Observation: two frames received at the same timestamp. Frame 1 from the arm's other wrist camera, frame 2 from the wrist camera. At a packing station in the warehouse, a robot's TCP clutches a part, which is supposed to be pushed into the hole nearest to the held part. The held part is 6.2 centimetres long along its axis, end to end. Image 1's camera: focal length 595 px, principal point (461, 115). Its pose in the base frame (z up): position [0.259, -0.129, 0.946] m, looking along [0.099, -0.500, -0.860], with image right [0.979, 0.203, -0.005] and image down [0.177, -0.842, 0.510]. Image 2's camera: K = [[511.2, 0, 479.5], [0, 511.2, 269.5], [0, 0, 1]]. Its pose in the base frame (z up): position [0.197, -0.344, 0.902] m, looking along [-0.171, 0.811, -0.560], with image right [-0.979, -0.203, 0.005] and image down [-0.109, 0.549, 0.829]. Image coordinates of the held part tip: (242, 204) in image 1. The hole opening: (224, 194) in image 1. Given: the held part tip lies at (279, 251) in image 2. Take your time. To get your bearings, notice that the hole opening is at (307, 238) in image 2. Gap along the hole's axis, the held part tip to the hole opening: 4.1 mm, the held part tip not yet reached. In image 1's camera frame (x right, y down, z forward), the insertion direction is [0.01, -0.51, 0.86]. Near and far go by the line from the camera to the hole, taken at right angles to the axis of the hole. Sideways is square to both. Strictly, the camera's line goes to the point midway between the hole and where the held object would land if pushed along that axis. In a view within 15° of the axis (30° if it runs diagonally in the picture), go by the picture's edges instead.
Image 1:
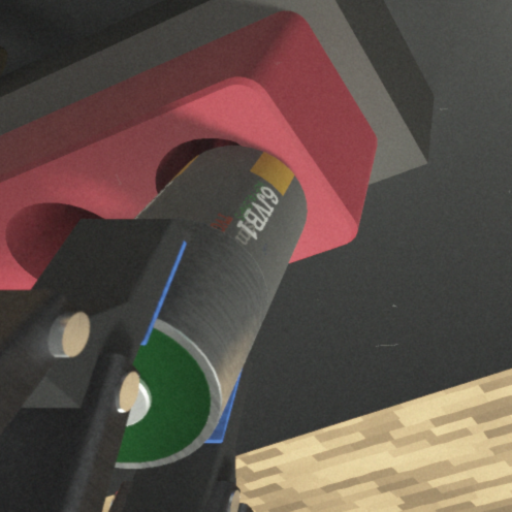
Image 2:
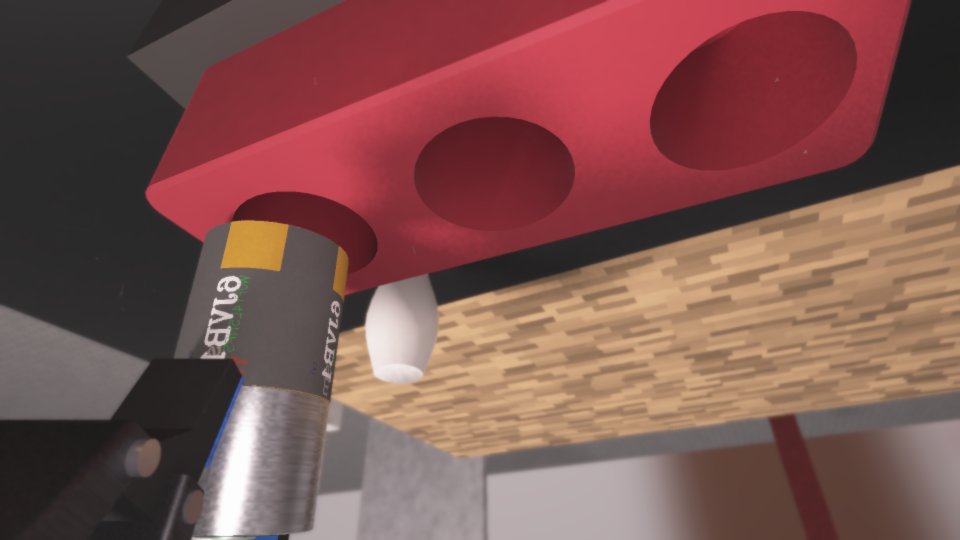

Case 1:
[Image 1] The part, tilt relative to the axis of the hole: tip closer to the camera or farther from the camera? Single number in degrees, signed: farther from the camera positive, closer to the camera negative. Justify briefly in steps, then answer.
Tip at (242, 204)
50 mm back along its center line: (147, 344)
If it were straight, that would be at (153, 381)
The difference has a component of 29.5 px closer to the camera
At about 3.52 px/mm, that's 29.5 / 3.52 = 8.4 mm
Its rear end leans asin(8.4 / 50) = 10° that way, so its tip points farther from the camera
Answer: 10
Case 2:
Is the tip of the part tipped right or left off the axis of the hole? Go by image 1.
right
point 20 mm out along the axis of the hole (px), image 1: (194, 248)
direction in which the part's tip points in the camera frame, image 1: [-0.02, -0.34, 0.94]
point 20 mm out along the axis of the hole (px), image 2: (291, 308)
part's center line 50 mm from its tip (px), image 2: (237, 471)
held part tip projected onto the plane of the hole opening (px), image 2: (283, 238)
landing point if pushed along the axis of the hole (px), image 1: (247, 194)
